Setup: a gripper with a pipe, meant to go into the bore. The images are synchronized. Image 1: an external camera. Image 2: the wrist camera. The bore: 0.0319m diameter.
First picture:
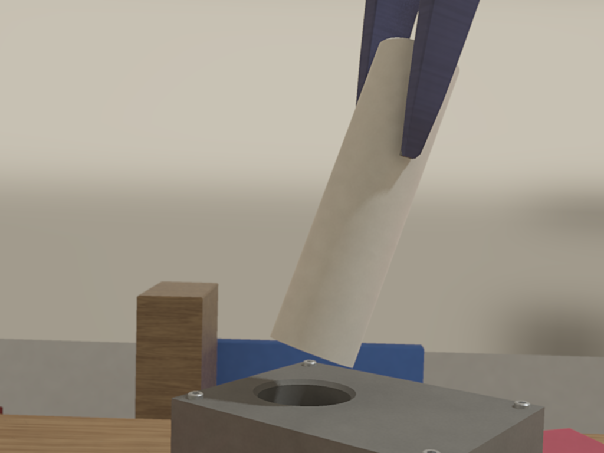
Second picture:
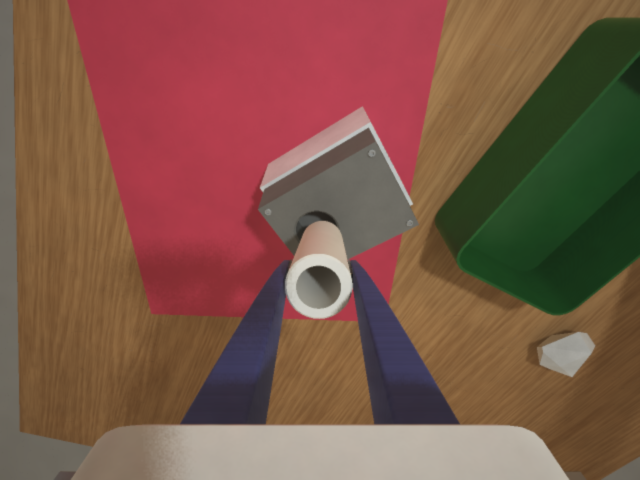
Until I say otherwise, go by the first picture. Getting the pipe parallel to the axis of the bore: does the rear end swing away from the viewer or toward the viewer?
toward
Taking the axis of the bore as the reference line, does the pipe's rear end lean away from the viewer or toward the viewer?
away
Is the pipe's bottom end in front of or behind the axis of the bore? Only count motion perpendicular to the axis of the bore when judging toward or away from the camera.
in front
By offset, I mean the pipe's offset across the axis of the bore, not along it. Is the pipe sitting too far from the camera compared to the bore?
No
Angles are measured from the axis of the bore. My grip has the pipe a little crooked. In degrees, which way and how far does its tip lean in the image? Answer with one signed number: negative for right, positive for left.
18.9°
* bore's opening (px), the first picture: (304, 391)
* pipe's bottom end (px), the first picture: (311, 351)
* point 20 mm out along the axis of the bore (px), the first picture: (306, 333)
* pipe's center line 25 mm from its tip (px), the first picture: (336, 281)
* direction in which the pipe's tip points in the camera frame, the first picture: [-0.35, 0.93, -0.10]
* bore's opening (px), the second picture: (316, 231)
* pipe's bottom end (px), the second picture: (322, 240)
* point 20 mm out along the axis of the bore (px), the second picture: (316, 245)
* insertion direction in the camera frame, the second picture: [0.00, -0.52, 0.85]
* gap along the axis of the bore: 15 mm
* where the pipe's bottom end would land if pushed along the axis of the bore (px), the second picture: (322, 230)
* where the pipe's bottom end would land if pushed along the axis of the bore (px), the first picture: (309, 394)
